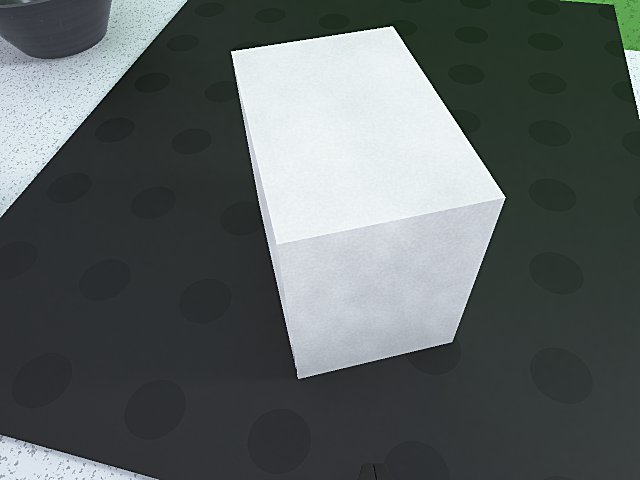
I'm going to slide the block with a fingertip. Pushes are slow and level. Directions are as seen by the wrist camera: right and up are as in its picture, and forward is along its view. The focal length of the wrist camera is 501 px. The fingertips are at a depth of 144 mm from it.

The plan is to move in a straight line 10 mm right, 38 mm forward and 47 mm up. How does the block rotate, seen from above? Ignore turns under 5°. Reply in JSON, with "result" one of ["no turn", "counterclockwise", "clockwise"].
{"result": "counterclockwise"}
